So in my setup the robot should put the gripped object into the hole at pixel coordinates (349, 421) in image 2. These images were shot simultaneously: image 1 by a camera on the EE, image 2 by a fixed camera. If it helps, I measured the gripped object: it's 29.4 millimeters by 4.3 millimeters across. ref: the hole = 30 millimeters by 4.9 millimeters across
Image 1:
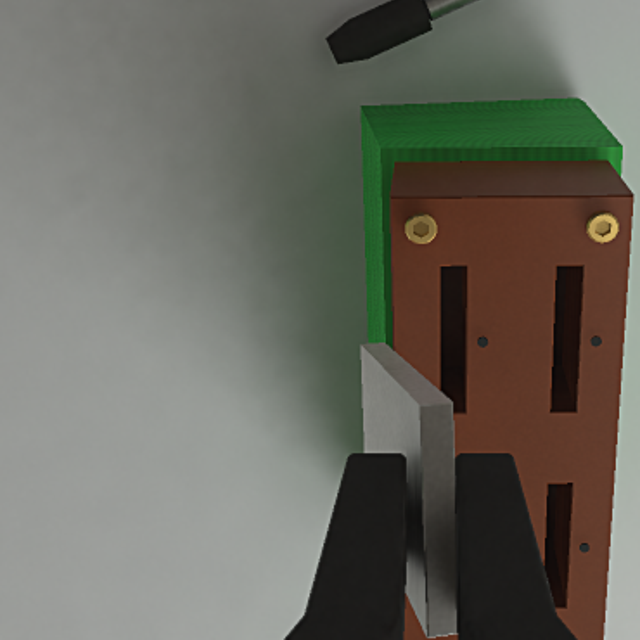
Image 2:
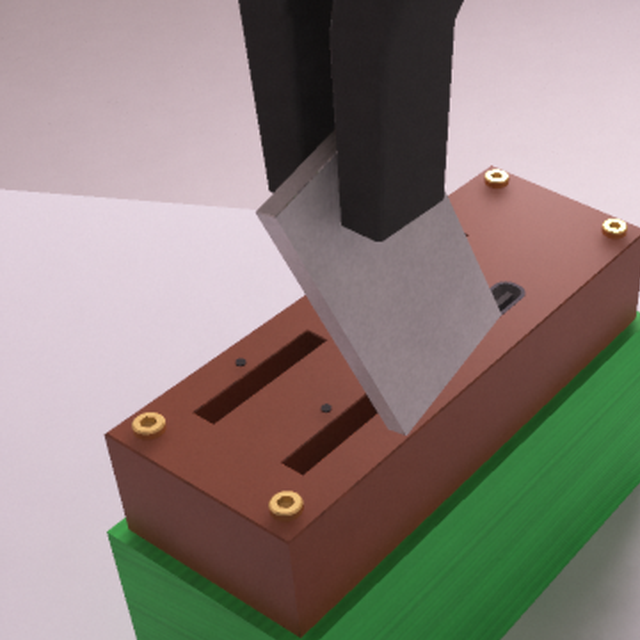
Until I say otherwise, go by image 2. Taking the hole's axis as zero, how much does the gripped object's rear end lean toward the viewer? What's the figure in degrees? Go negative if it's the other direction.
4.1

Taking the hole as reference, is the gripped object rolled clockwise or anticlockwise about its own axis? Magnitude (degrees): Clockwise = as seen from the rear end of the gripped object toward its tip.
clockwise, 0.4°

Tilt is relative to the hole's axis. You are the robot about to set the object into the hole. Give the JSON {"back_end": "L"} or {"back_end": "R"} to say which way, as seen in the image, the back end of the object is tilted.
{"back_end": "L"}

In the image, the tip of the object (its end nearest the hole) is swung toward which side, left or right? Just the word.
right
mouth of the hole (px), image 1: (453, 341)
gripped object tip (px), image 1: (375, 425)
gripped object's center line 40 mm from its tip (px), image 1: (424, 496)
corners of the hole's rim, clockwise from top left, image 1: (439, 266), (466, 266), (465, 412), (440, 413)
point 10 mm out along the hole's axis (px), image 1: (454, 366)
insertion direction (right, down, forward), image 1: [0.00, -0.33, 0.95]
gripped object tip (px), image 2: (446, 371)
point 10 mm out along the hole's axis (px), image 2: (346, 379)
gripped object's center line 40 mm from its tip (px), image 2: (354, 197)
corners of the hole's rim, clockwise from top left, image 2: (281, 462), (391, 373), (412, 383), (302, 474)
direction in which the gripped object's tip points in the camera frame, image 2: [0.27, 0.62, 0.73]
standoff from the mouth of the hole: 12.4 mm
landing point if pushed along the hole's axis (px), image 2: (446, 423)
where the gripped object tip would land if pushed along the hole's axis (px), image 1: (379, 391)

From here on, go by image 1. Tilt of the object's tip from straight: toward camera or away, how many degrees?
Away, 17.1°

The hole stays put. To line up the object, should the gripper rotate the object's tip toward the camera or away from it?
Rotate the tip 17.1° toward the camera.
